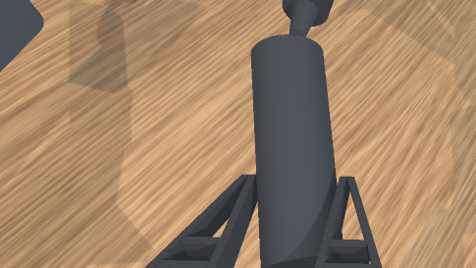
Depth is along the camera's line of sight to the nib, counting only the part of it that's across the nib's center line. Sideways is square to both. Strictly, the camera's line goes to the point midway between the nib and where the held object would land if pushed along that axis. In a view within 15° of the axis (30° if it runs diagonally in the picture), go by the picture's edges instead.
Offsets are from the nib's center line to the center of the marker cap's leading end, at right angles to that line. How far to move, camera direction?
2 mm away from the camera.
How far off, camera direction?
2 mm too close to the camera.
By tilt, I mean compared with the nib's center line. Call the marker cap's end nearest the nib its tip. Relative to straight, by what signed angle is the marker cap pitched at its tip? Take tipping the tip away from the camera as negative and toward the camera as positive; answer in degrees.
+9°
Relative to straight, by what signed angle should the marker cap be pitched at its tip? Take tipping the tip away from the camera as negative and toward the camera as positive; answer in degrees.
-9°
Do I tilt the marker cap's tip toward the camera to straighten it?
No.
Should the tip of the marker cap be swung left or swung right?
It should be swung right.
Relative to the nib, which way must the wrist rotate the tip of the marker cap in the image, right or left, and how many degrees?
Right, 18 degrees
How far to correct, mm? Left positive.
-1 mm
